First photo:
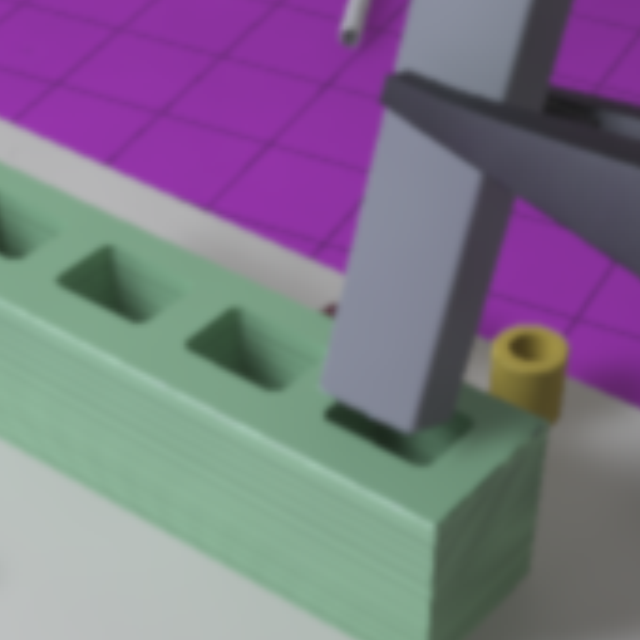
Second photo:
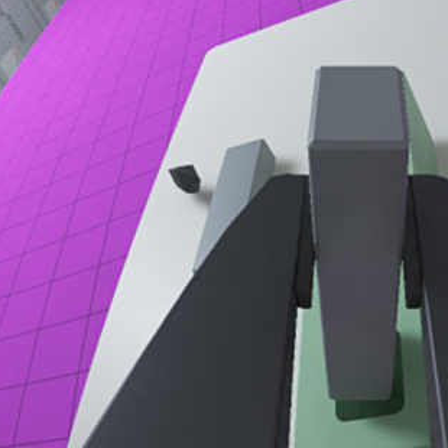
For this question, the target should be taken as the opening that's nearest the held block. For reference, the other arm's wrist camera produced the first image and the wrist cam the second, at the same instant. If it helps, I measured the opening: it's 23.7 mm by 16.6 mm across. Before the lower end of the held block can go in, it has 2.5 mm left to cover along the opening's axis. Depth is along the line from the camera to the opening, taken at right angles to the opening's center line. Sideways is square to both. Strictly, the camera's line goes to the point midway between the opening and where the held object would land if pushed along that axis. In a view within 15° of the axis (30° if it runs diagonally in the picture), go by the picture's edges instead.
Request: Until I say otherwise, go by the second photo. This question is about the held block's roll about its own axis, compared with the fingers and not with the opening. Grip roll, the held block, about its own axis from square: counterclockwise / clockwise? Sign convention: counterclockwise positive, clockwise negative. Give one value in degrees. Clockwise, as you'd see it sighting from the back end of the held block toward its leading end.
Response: 0
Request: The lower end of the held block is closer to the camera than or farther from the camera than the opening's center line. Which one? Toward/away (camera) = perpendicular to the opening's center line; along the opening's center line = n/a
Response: farther
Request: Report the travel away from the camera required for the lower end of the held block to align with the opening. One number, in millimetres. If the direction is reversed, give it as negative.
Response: -2.6
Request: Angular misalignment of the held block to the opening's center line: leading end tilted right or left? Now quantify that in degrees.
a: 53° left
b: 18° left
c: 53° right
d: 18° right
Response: b
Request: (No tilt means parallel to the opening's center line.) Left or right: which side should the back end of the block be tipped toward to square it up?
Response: Left
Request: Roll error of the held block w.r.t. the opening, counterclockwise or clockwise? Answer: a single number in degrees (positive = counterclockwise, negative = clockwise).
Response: 0
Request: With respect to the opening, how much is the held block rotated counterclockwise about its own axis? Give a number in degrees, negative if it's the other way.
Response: 0
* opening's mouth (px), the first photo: [398, 419]
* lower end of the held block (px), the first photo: [384, 407]
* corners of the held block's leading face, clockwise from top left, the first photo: [321, 391], [360, 380], [446, 422], [410, 435]
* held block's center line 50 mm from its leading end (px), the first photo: [461, 116]
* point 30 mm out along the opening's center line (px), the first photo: [404, 274]
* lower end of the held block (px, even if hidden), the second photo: [359, 363]
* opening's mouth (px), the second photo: [368, 374]
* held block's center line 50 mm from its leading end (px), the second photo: [358, 223]
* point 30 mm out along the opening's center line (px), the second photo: [313, 309]
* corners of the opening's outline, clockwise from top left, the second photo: [336, 340], [399, 327], [405, 412], [335, 423]
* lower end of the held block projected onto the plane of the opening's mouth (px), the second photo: [363, 367]
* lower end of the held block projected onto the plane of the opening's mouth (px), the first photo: [383, 418]
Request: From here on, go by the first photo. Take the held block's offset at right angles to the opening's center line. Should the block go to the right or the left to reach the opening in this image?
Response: The right
